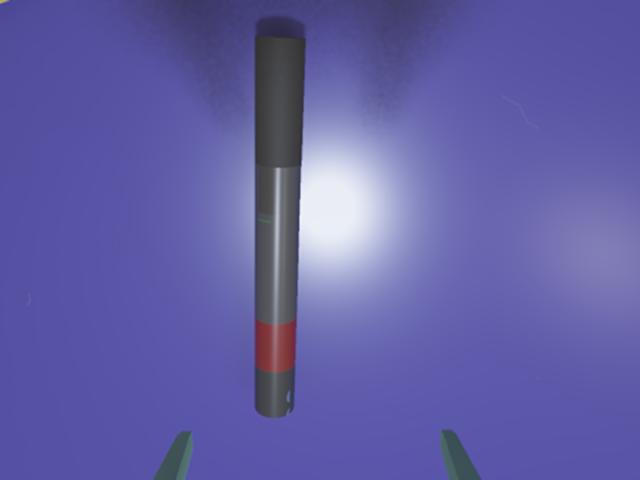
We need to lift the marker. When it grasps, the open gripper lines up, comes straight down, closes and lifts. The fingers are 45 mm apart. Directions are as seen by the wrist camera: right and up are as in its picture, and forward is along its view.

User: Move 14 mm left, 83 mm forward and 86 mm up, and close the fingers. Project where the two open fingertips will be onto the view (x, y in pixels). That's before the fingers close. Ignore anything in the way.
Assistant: (205, 86) and (342, 86)

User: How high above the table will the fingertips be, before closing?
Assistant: 6 mm

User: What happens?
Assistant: It's held firmly, and lifts cleanly.
